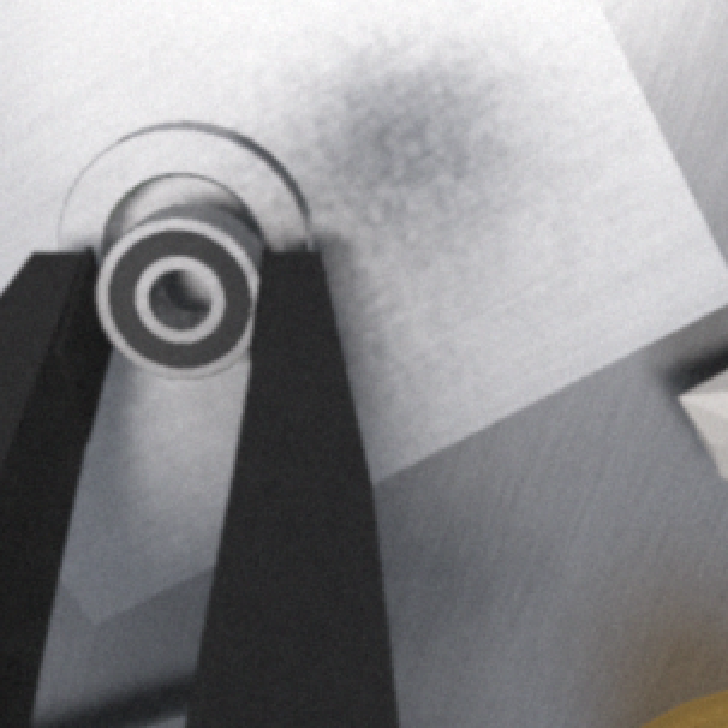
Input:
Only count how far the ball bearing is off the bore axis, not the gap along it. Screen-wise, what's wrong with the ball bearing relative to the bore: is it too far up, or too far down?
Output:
It's too far down on the screen.
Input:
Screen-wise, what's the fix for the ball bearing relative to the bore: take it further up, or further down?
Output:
Take it further up on the screen.
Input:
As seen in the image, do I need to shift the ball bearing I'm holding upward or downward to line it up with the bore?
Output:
upward
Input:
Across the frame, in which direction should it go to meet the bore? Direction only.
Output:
left
